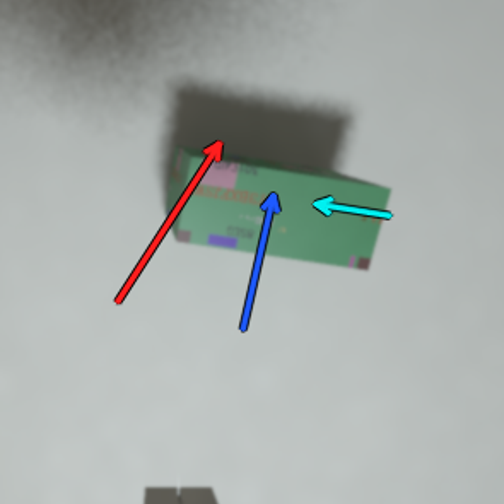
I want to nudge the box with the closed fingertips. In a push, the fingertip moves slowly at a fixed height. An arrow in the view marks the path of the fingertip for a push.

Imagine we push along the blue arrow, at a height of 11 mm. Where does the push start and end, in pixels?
From [243, 328] to [273, 195]

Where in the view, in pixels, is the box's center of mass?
[262, 202]

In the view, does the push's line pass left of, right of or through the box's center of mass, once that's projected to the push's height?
Right of it

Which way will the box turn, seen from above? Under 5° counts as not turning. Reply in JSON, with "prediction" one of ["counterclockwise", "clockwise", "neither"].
{"prediction": "counterclockwise"}
